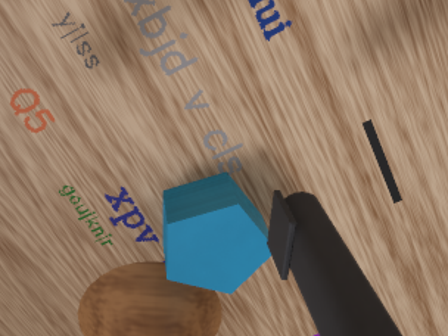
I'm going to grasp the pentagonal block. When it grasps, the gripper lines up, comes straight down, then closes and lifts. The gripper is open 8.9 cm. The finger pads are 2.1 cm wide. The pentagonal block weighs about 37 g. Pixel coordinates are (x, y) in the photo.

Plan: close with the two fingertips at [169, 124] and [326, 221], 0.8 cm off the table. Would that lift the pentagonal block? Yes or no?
No
